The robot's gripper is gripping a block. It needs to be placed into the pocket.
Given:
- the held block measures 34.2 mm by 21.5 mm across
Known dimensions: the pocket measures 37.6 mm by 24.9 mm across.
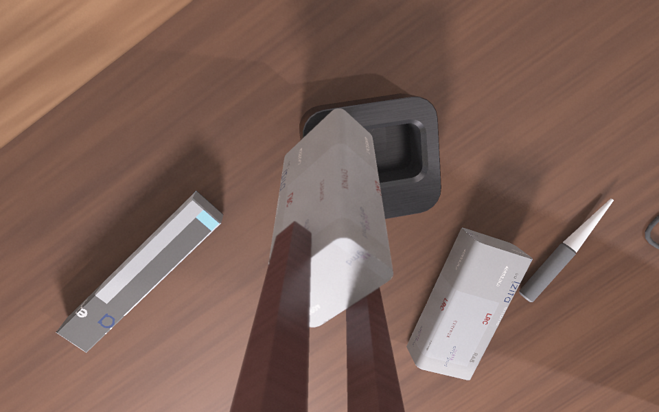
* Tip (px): (327, 149)
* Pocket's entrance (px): (382, 156)
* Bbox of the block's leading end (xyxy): [280, 104, 376, 188]
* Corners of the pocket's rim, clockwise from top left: (336, 135), (421, 122), (424, 176), (343, 190)
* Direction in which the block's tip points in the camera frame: [0.00, -0.61, 0.79]
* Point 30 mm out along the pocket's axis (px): (401, 172)
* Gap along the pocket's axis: 0.0095 m
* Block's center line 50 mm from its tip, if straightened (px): (349, 179)
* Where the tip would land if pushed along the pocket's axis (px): (324, 145)
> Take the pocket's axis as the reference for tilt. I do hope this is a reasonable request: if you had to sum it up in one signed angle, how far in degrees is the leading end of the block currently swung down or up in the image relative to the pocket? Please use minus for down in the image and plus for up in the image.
+19.8°
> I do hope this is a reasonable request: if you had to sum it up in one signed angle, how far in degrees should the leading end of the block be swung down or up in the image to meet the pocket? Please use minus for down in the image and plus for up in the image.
-19.8°
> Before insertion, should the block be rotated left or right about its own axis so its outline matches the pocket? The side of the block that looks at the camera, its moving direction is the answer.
Right
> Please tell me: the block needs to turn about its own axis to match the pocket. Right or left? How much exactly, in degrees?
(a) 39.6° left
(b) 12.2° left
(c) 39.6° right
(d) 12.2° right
c
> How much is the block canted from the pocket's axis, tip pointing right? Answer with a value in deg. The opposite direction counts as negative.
7.5
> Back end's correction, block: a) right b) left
a
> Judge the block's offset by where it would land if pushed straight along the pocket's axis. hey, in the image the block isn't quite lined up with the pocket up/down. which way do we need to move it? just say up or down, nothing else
down
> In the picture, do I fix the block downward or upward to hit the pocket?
Fix it downward in the picture.
